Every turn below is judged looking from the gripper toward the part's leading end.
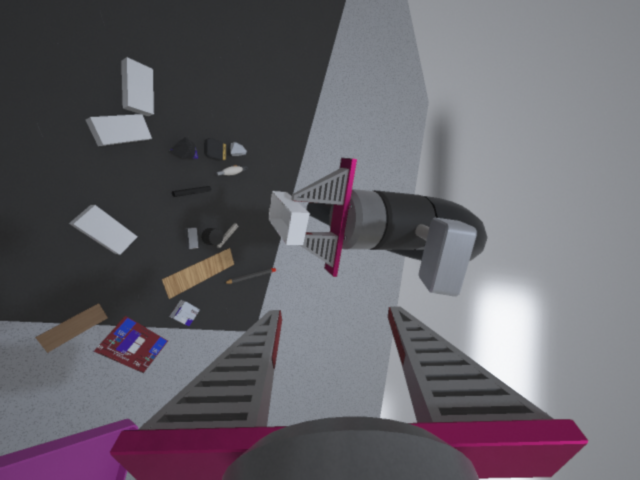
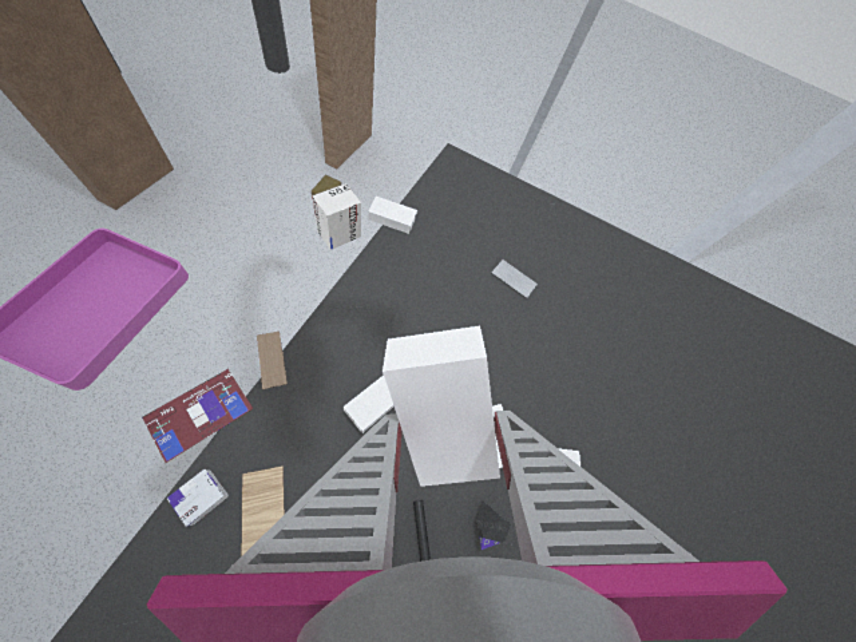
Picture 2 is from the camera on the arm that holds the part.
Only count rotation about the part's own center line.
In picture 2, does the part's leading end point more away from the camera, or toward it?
away
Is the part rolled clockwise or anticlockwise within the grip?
anticlockwise
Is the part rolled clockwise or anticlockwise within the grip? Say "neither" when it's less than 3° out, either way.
anticlockwise
